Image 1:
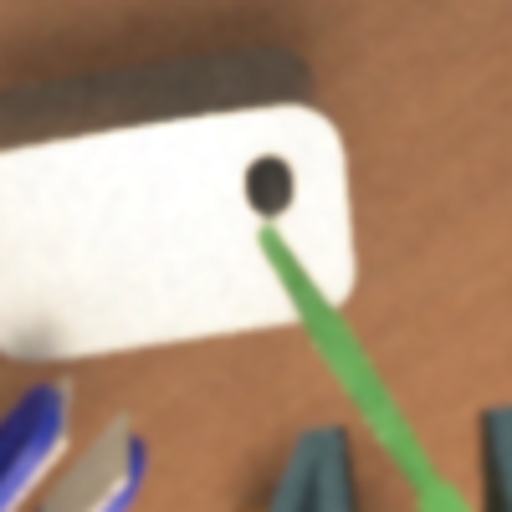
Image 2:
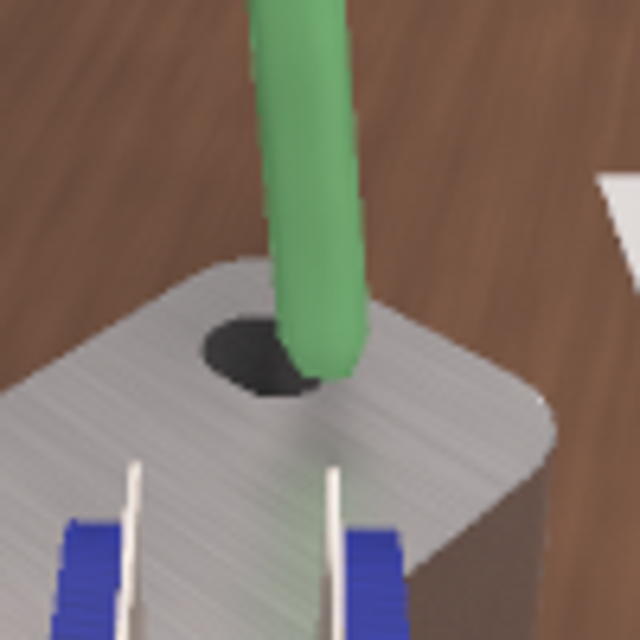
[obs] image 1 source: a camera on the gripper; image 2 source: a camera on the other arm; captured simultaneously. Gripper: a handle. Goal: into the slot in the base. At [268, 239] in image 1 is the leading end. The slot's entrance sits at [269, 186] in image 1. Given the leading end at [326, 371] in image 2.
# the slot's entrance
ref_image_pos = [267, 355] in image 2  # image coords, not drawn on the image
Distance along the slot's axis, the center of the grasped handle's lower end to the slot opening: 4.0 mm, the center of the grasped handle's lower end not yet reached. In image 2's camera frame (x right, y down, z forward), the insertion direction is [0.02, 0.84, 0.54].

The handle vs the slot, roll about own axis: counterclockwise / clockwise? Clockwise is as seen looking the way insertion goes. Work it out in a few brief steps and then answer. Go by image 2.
Across its leading end, its midline runs from [300, 368] to [353, 373]
Matched to the slot, that would run from [306, 363] to [347, 378]
So it's rolled about 23° counterclockwise
Answer: Counterclockwise
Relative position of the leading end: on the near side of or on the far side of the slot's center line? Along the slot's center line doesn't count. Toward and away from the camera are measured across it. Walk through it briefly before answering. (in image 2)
Image 2: leading end at [326, 371], slot at [267, 355]
Image 1: leading end at [268, 239], slot at [269, 186]
Let g be the gap along the axis, d the offset away from image 2's camera, and s the offset to the right in image 2
s ≈ 5.7 mm
In image 2 it looks -1.5 mm out along the axis: 0.78 g + 0.63 d - 0.01 s = -1.5
In image 1 it looks 9.9 mm out along the axis: 0.39 g - 0.58 d + 0.71 s = 9.9
Solving: g = 4.1 mm, d = -7.3 mm
Answer: Near side
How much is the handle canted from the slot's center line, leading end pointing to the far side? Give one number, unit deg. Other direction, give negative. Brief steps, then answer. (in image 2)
If it were straight, the handle would be seen about 51° from end-on
It's seen about 62° from end-on
Its tail end leans 62 - 51 = 11° to the far side, so its leading end points to the near side
Answer: -11
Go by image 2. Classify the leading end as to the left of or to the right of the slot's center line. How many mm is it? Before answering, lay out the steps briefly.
Leading end at [326, 371], slot at [267, 355]
Gap along the axis ≈ 4.0 mm
Pushed straight in, it lands at [326, 403]
Its miss has a component of 58.9 px right
Scale that way ≈ 10.35 px/mm
Offset = 58.9 / 10.35 = 5.7 mm
Answer: 5.7 mm right
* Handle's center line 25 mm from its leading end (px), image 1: [290, 273]
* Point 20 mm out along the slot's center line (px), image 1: [278, 229]
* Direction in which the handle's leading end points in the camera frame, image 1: [-0.21, -0.41, 0.89]
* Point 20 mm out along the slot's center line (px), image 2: [264, 187]
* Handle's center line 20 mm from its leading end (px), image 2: [310, 175]
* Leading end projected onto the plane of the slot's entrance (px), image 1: [267, 230]
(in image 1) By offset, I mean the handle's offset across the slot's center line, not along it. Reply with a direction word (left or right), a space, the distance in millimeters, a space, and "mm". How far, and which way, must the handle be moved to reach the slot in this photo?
right 2.0 mm
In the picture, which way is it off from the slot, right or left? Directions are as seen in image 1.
left
